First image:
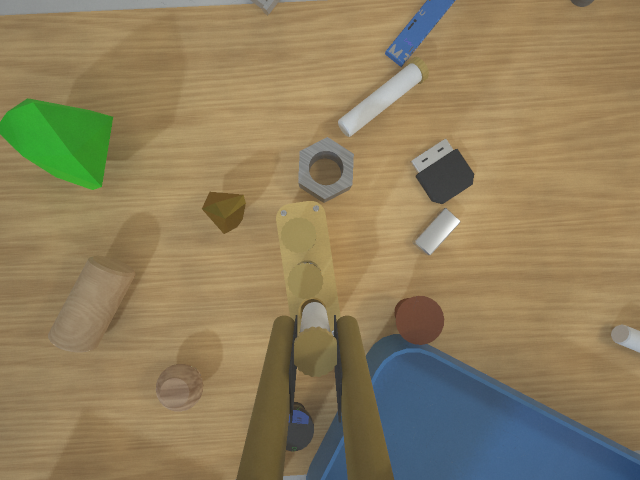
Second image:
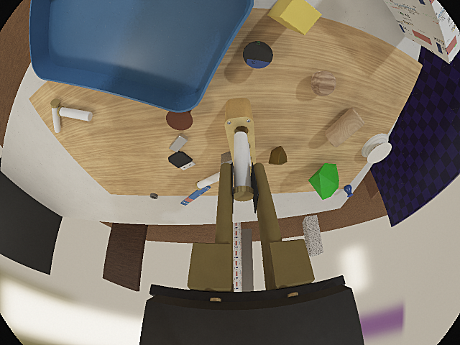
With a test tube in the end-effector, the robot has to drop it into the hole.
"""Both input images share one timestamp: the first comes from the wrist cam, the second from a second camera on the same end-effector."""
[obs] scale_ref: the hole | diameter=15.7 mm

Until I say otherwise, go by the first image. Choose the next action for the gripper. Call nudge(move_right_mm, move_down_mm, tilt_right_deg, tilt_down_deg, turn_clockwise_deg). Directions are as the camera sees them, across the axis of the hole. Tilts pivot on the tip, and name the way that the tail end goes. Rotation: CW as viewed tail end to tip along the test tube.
nudge(-1.3, 0.0, 0, 0, 0)
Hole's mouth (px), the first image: (312, 311)
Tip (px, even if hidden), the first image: (314, 313)
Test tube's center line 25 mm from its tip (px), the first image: (314, 323)
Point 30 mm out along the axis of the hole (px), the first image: (312, 322)
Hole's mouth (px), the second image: (241, 131)
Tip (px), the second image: (240, 136)
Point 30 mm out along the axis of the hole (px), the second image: (242, 151)
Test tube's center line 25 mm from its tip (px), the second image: (241, 152)
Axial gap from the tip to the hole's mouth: 6.9 mm
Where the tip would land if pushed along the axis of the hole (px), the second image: (240, 131)
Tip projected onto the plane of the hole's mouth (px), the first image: (314, 311)
